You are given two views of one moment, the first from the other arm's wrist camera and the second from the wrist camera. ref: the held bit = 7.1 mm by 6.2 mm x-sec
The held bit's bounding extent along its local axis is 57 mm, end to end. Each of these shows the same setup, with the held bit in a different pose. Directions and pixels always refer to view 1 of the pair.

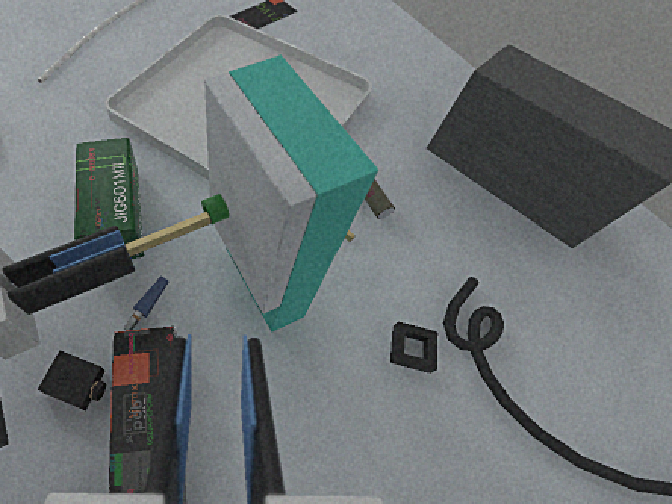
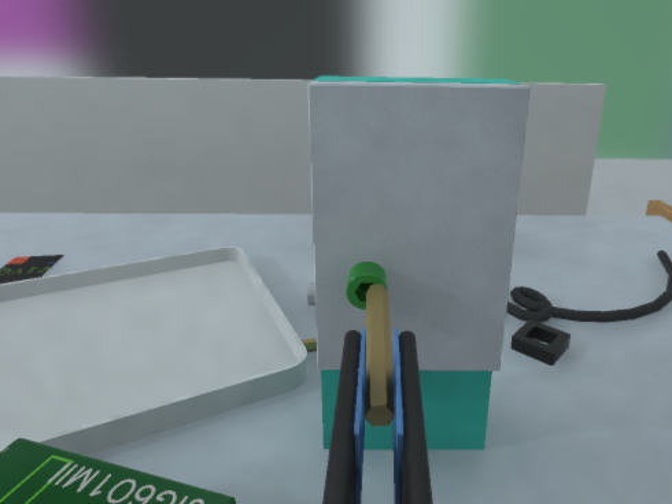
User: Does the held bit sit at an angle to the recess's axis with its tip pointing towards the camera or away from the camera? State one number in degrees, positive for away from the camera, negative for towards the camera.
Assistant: 1
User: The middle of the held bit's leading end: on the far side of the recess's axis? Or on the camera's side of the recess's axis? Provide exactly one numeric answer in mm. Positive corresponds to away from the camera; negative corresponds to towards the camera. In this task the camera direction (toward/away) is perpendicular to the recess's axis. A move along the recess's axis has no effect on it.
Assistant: -1.9
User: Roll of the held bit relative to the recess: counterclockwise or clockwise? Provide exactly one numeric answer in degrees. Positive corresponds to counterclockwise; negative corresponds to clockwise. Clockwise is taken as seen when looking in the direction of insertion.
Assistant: 4
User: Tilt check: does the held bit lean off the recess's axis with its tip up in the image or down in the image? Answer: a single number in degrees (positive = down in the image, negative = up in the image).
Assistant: 0
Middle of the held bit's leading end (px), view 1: (208, 217)
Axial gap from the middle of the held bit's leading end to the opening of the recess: 0.2 mm

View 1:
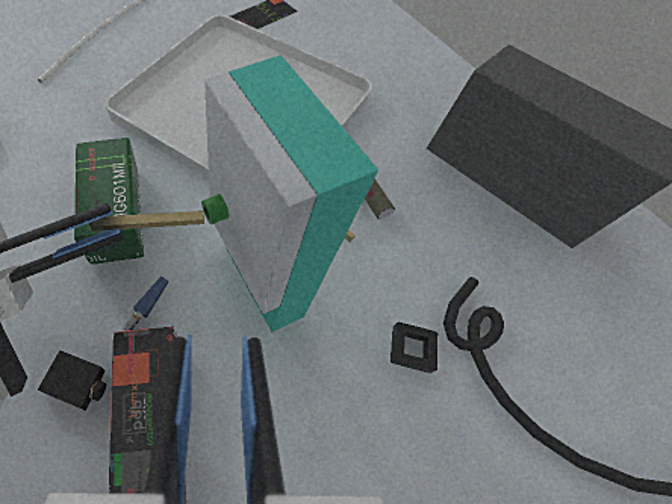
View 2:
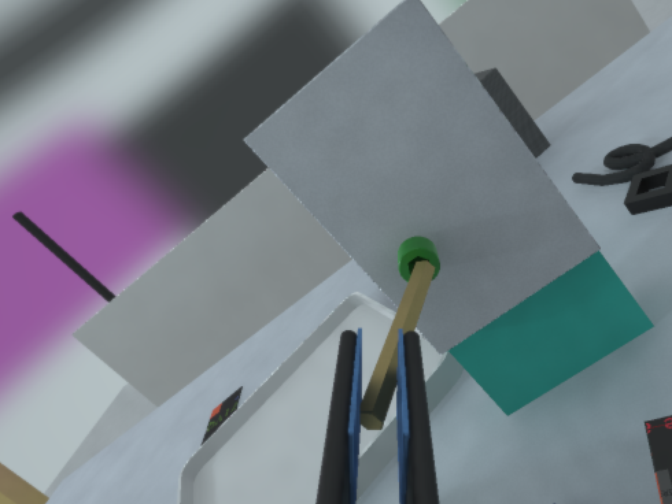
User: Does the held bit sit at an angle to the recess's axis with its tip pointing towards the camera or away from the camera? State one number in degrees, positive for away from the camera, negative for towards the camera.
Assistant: -10
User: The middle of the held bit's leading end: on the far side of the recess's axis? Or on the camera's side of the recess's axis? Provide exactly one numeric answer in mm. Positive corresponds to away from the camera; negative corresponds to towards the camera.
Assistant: -0.4
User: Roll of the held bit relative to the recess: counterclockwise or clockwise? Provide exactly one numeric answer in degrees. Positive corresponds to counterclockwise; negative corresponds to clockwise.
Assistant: -21
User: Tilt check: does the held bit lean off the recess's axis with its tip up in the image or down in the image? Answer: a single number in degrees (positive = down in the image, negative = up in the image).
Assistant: 18
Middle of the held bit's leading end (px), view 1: (203, 217)
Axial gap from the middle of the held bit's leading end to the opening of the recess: 2.2 mm

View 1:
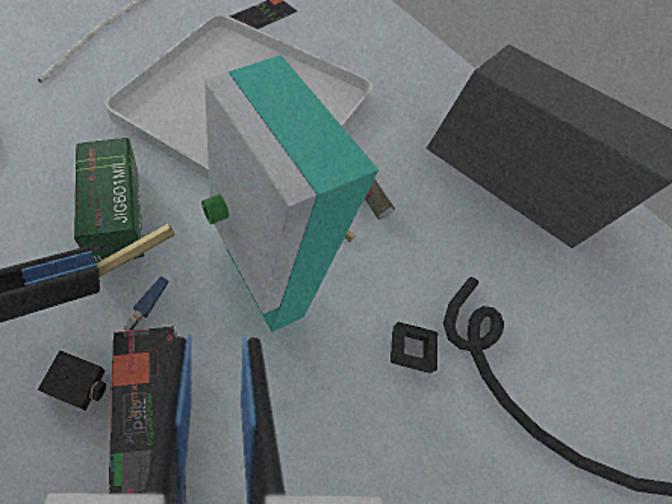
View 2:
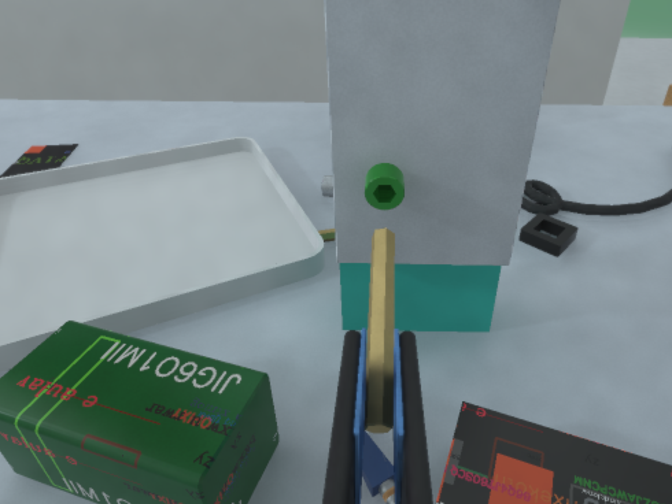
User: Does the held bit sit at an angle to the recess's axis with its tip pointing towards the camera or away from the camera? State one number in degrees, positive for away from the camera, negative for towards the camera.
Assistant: -14
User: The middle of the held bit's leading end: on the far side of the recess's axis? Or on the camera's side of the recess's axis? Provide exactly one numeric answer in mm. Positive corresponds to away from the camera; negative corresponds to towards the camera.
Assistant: 2.5
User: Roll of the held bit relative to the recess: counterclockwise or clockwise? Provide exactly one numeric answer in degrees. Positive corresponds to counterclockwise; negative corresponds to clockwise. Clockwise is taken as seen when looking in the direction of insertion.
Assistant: 16
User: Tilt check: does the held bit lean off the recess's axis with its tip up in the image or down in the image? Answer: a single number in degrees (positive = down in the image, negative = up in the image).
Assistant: -8
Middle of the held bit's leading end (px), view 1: (171, 229)
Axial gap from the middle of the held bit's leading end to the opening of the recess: 19.4 mm

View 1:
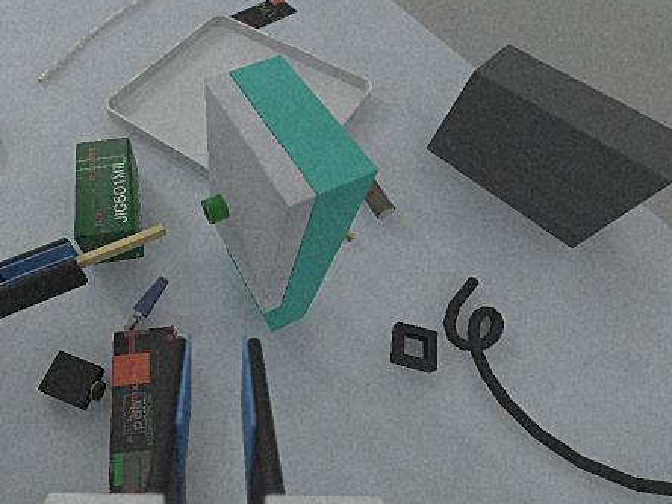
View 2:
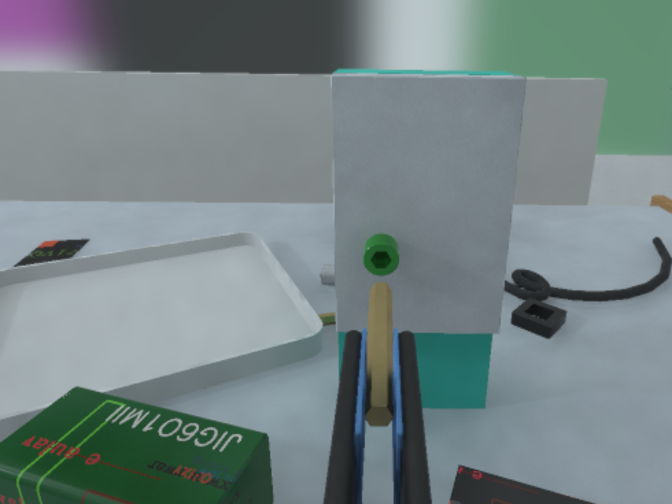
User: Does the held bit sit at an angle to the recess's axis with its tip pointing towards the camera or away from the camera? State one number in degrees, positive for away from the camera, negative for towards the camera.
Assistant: 0
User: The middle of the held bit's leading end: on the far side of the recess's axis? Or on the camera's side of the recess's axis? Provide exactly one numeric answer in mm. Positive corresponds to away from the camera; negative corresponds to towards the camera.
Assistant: 0.0
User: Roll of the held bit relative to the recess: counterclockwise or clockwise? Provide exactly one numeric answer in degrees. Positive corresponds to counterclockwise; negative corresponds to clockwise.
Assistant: 0
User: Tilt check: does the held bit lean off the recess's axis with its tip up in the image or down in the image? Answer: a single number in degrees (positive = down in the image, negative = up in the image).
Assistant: 0
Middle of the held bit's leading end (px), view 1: (164, 229)
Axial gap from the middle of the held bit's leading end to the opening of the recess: 22.9 mm

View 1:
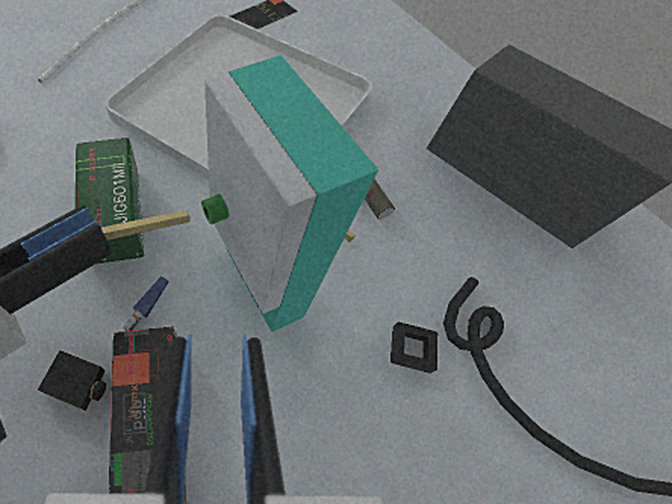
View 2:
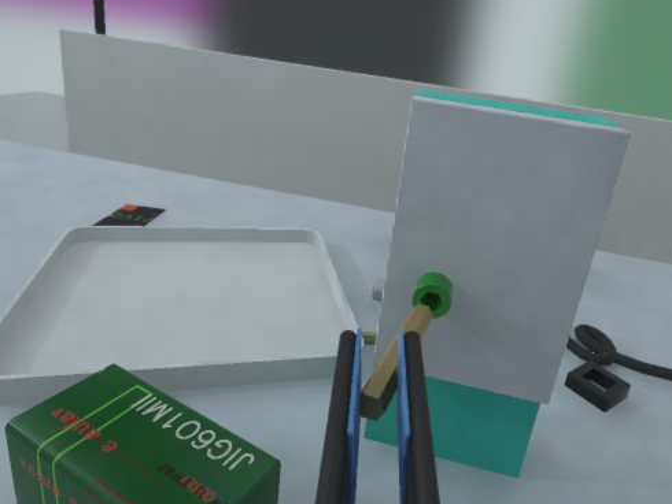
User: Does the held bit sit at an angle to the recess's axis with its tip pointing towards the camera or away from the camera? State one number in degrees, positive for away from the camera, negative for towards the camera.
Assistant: 3
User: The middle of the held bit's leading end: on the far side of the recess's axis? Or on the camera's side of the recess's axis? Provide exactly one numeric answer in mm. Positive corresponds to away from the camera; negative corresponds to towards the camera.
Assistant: 1.0
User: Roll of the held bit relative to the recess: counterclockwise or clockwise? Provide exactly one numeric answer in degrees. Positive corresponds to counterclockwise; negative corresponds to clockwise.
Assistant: 1
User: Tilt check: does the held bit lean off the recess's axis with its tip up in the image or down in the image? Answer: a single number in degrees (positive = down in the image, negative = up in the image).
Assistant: 9
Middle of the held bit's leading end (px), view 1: (188, 216)
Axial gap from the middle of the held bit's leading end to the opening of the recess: 9.2 mm
